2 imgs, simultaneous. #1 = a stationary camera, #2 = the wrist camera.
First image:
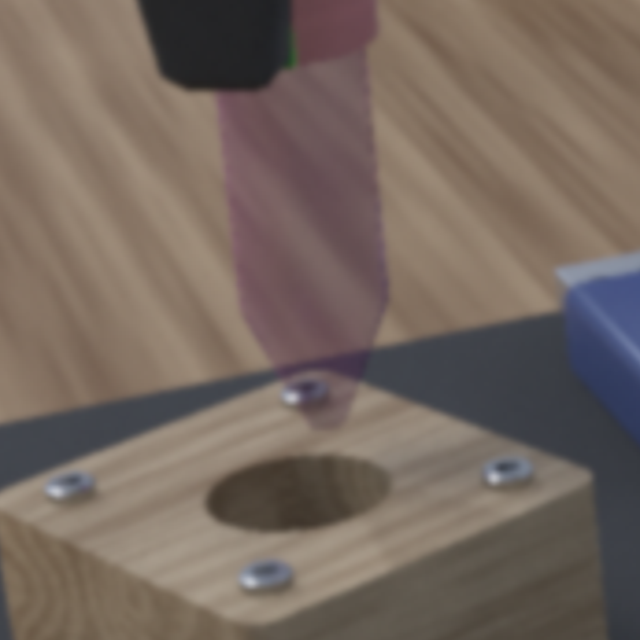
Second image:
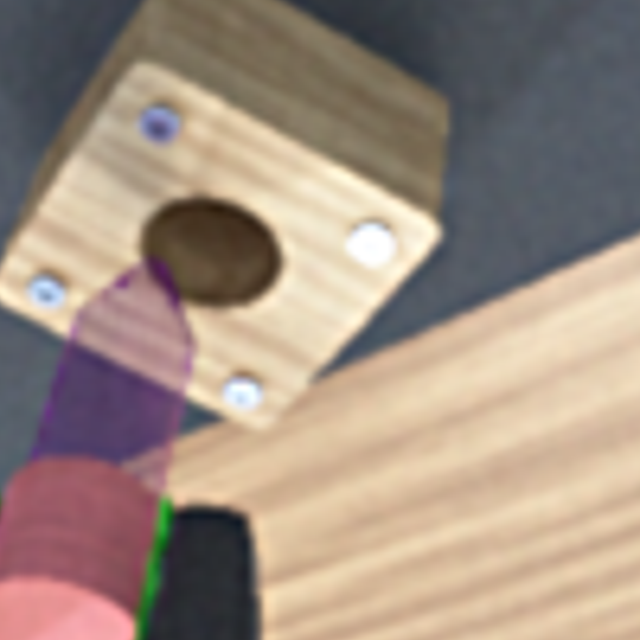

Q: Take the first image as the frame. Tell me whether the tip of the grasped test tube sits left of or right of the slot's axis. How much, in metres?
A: right, 0.0030 m

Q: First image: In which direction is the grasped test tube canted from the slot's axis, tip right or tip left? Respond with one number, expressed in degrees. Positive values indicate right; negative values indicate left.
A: -1

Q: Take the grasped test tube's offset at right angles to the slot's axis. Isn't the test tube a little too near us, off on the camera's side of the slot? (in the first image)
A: No
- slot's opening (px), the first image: (298,492)
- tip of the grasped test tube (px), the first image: (327,423)
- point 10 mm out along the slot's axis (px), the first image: (284,380)
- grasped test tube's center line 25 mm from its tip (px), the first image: (297,139)
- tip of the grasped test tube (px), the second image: (153,268)
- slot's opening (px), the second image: (210,254)
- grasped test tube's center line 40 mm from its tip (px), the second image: (72,571)
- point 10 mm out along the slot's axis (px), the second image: (194,319)
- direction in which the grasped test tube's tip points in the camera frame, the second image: [0.00, -0.56, 0.83]
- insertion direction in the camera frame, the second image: [0.02, -0.58, 0.82]
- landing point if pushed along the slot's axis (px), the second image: (160,243)
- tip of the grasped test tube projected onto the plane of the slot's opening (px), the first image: (332,466)
